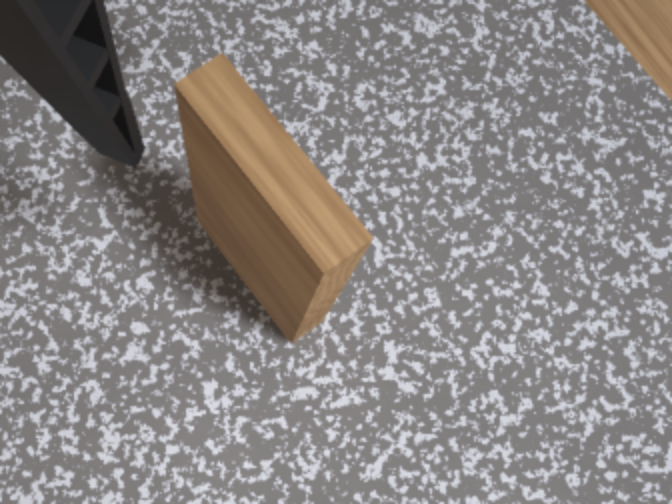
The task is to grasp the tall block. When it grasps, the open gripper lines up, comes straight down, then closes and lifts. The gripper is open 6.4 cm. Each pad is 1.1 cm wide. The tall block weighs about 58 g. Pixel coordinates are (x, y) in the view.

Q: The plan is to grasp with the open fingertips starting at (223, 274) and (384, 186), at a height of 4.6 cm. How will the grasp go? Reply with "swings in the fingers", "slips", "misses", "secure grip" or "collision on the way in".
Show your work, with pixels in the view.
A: Way in: clear.
The fingers overlap it by 4.4 cm from their tips.
Width at the pads: 2.2 cm
Once gripped, the pads press on it head-on.
Weight: about 58 g
Center of mass: (263, 227), 0.8 cm horizontally from the middle of where it's gripped
The pads can hold that.
Answer: secure grip
